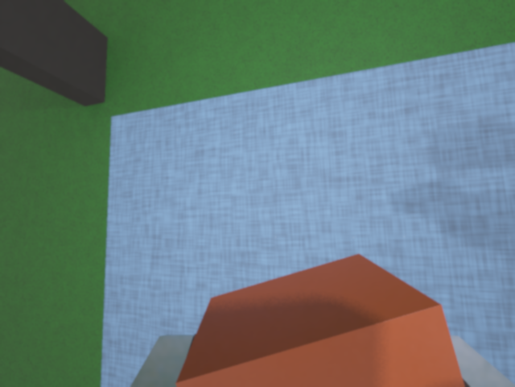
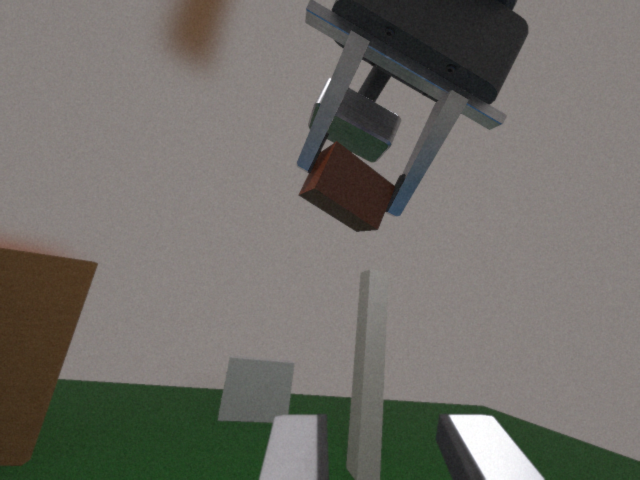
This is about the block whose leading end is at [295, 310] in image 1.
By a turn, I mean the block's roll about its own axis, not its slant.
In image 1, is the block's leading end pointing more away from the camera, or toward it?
away
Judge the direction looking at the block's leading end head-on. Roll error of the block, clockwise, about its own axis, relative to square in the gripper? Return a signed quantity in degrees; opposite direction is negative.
17
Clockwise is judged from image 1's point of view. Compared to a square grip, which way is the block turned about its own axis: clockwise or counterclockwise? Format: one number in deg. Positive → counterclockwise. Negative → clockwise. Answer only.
17
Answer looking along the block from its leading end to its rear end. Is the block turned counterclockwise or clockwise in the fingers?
clockwise
